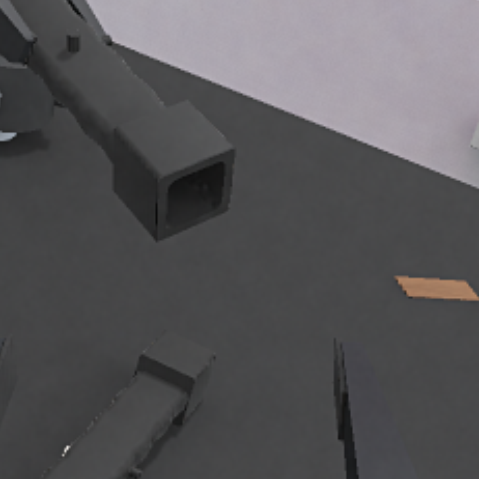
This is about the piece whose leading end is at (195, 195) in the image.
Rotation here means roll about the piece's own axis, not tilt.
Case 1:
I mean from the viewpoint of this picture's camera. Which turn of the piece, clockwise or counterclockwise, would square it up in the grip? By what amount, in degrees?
Clockwise, 24°

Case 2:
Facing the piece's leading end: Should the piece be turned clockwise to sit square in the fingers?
Yes

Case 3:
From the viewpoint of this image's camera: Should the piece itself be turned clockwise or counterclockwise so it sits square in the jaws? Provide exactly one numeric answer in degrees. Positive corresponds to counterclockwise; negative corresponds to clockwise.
-24
